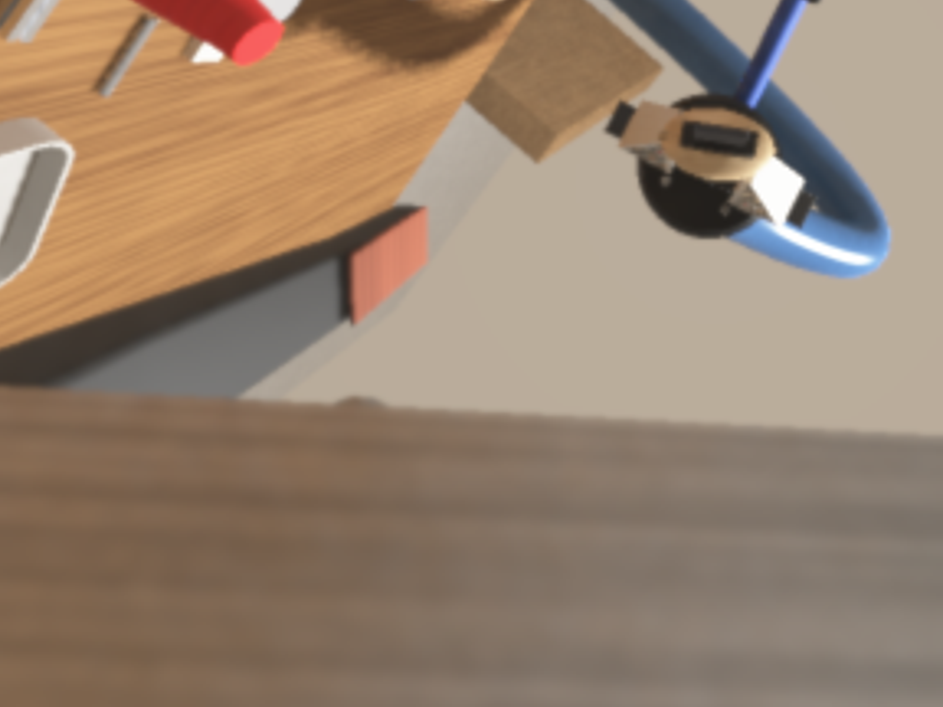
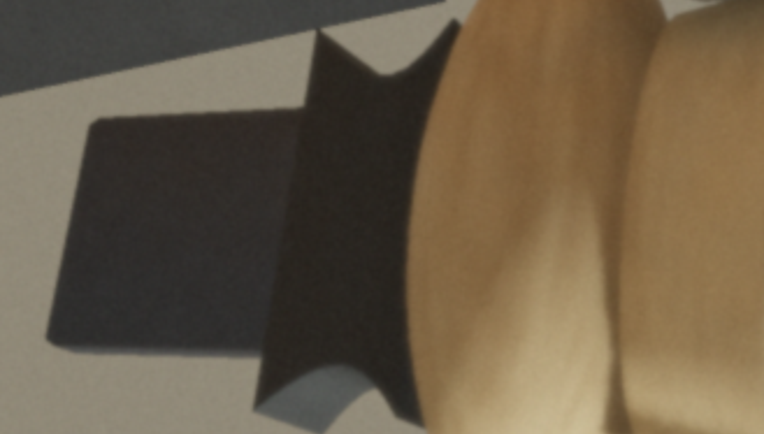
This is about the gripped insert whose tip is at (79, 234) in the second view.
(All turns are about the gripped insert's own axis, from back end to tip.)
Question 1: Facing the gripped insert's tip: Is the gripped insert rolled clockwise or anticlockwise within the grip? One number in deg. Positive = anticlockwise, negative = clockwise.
+17
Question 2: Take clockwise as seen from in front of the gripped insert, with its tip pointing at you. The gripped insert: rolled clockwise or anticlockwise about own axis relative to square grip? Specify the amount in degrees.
Anticlockwise, 17°
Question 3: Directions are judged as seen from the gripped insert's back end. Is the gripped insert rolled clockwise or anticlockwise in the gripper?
Clockwise
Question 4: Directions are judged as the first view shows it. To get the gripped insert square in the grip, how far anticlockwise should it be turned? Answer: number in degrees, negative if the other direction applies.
-17
